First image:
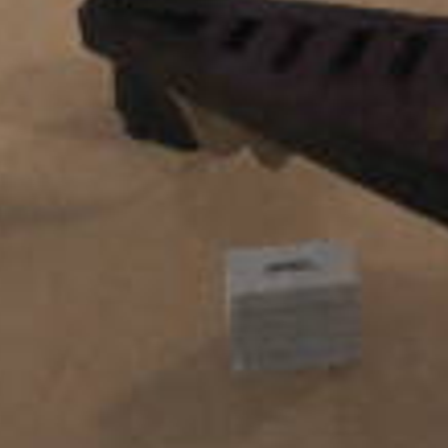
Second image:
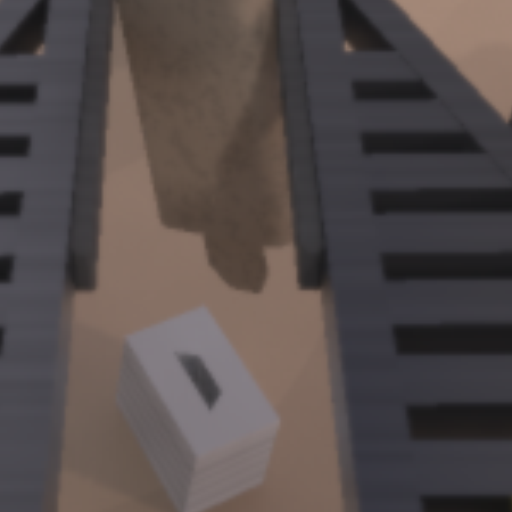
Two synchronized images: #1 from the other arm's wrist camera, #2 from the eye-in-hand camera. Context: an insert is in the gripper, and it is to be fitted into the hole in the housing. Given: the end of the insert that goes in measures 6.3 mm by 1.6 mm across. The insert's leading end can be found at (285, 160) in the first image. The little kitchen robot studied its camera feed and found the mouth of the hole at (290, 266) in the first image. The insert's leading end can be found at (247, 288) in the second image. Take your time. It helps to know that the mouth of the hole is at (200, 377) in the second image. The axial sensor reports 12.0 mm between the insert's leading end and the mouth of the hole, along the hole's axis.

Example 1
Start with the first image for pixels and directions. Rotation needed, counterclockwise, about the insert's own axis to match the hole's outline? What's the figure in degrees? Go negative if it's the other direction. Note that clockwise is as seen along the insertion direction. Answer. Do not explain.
-29.3
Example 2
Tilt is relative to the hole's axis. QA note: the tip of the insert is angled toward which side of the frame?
Right
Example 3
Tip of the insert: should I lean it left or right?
Left.
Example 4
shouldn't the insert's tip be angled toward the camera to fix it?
yes
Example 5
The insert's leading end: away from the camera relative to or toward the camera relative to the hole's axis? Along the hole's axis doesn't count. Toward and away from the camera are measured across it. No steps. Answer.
away
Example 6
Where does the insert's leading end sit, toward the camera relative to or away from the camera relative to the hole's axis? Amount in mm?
away, 3.1 mm
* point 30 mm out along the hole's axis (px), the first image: (283, 28)
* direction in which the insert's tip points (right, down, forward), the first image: [0.44, 0.71, 0.55]
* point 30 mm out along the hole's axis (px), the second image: (246, 162)
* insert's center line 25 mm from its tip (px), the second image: (201, 40)
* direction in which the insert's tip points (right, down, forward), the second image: [0.18, 0.93, 0.33]
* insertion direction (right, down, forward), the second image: [-0.10, 0.78, 0.61]
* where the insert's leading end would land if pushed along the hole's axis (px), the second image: (229, 366)
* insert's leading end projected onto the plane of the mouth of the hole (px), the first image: (287, 251)
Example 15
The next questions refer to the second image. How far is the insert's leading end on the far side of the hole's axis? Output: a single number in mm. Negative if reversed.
1.9
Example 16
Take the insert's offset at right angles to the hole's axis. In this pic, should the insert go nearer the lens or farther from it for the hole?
Nearer
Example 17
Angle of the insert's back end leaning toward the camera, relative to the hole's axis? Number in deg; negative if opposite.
-15.2
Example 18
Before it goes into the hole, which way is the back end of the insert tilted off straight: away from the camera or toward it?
The back end is tilted 15.2° away from the camera.
